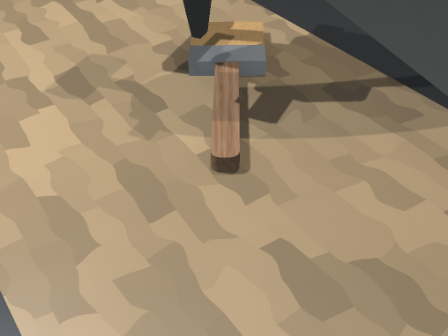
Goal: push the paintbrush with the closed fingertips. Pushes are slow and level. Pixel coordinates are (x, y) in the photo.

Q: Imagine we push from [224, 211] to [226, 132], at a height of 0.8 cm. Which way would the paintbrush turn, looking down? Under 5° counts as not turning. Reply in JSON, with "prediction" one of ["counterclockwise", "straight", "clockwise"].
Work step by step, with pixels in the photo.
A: In the photo, it goes mostly up.
The center of mass is at [227, 68].
The push's line passes through the center of mass.
Pushing up, through the center of mass, slides it with almost no turn.
Answer: {"prediction": "straight"}
